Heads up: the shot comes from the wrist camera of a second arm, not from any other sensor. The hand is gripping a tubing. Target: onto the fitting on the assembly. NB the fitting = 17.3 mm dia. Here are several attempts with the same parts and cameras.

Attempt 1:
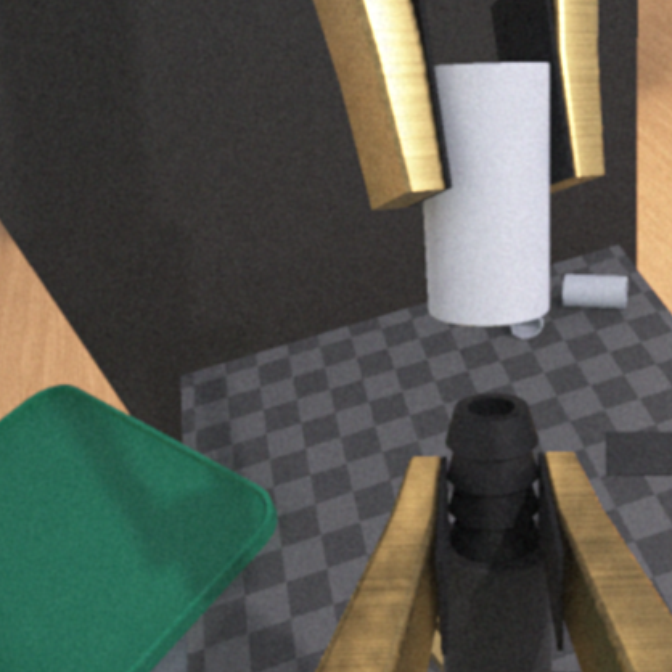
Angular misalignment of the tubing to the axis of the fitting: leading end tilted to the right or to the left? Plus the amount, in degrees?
0 degrees
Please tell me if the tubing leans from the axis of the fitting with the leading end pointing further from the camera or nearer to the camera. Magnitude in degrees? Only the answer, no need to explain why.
0 degrees
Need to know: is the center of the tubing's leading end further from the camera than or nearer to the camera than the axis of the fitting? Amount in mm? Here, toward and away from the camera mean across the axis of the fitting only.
0.0 mm
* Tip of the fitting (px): (491, 406)

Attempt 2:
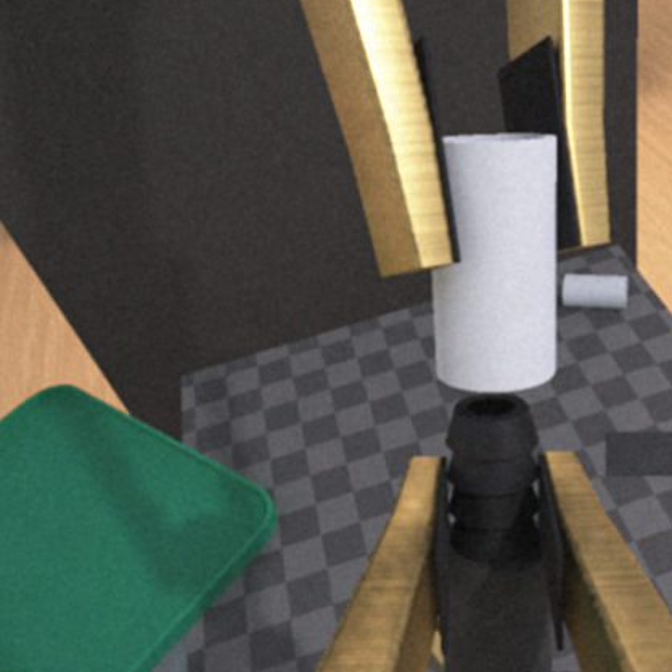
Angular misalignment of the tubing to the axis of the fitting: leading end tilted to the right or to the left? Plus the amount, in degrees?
0 degrees
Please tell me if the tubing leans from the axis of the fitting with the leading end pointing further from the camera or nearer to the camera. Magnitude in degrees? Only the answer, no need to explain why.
0 degrees
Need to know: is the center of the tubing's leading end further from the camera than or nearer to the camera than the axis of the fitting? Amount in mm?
Nearer, 1.5 mm
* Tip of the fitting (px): (491, 406)

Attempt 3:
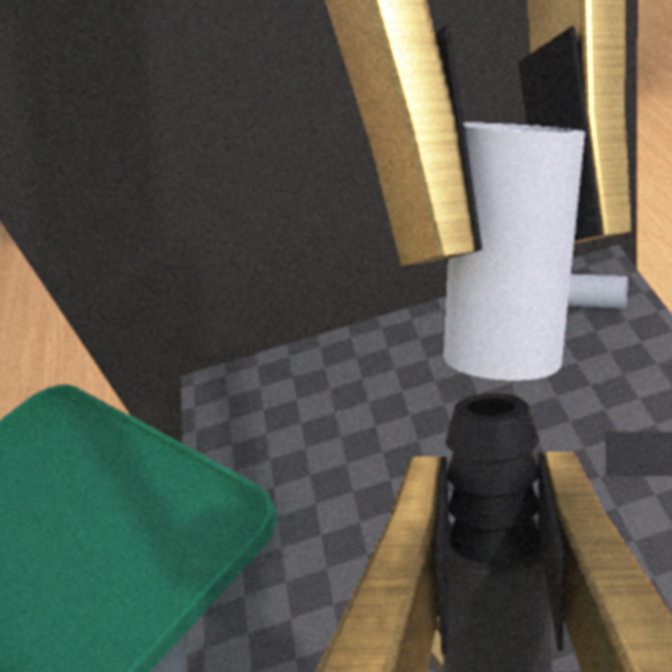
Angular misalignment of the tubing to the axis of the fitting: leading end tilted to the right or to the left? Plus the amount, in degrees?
Left, 5 degrees
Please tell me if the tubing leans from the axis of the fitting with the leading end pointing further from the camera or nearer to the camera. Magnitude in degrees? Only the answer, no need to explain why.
0 degrees
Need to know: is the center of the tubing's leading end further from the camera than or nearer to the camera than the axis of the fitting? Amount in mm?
0.0 mm
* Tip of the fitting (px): (491, 406)

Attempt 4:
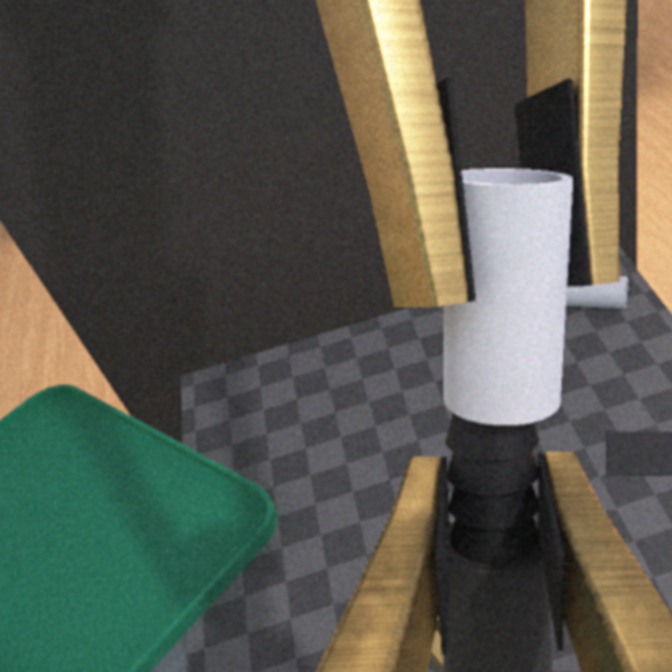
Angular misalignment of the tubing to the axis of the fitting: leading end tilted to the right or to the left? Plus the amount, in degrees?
Left, 2 degrees
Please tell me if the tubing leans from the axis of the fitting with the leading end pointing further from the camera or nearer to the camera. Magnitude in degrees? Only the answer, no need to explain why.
Further, 2 degrees
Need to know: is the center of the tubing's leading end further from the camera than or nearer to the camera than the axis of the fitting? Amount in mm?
Nearer, 0.5 mm
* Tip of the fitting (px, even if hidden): (491, 406)

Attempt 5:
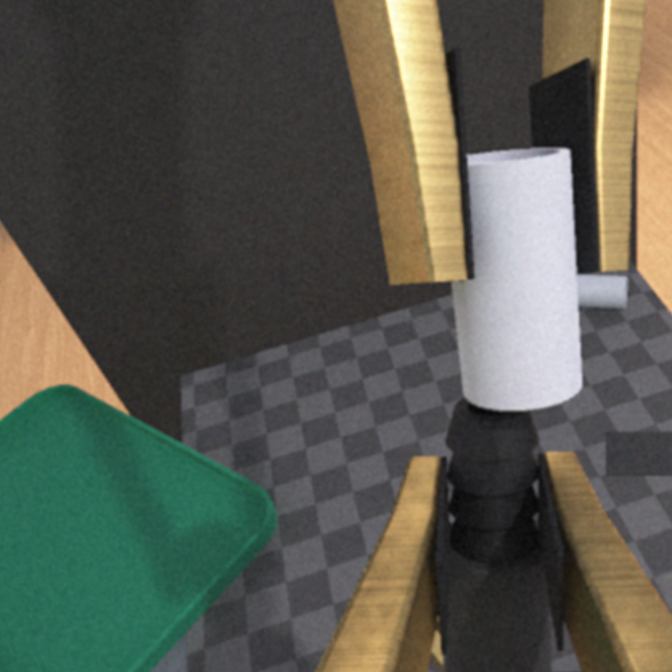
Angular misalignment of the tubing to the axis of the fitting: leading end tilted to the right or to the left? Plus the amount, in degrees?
Right, 4 degrees
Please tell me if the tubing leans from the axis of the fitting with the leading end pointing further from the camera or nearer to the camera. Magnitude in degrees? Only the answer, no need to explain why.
0 degrees
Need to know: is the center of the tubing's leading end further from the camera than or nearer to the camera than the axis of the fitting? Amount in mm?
Nearer, 2.8 mm
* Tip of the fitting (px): (491, 406)
